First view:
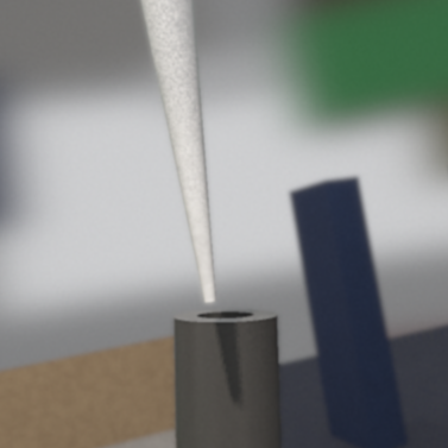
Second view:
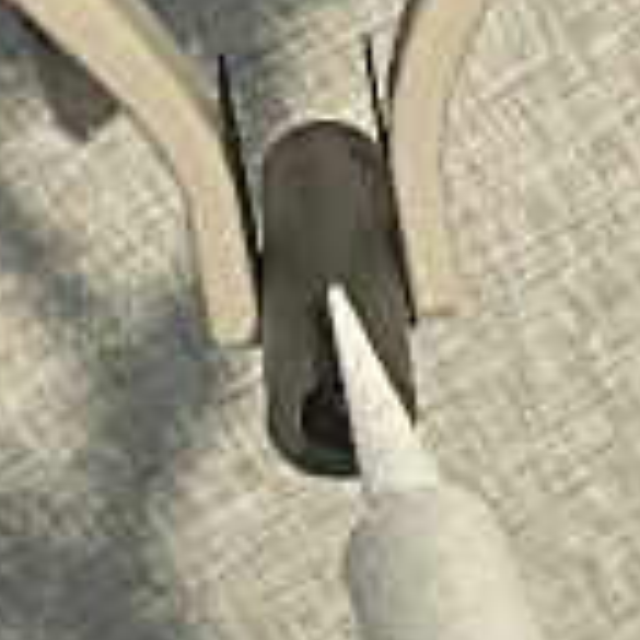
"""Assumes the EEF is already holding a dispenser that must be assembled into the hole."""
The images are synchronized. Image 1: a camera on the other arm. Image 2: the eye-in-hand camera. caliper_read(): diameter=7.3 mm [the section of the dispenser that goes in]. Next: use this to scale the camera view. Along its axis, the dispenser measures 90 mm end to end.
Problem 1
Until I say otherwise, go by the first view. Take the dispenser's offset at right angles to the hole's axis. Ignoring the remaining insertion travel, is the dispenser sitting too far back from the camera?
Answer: No.
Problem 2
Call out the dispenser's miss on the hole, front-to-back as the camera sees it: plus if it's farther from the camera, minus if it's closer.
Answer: -15 mm
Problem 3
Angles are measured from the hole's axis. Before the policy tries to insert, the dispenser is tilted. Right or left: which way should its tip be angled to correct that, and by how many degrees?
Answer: Left, 7 degrees
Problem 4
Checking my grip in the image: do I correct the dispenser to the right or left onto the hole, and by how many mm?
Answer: Right, 2 mm
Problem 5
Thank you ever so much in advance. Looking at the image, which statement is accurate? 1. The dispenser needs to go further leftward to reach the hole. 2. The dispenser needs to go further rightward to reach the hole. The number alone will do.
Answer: 2
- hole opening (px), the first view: (225, 314)
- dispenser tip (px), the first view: (210, 301)
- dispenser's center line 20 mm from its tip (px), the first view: (186, 130)
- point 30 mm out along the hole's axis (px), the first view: (220, 101)
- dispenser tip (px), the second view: (335, 293)
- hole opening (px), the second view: (341, 415)
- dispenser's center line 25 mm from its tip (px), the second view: (382, 433)
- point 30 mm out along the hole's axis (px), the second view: (354, 599)
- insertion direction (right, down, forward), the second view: [-0.10, -0.44, 0.89]
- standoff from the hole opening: 3 mm
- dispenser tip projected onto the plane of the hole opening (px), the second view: (334, 276)
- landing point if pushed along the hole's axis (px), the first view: (211, 331)
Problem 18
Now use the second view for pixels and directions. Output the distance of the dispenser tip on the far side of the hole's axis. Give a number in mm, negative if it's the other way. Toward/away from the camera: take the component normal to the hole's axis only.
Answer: -15
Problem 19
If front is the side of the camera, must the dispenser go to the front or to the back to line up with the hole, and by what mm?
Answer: To the back, 15 mm.
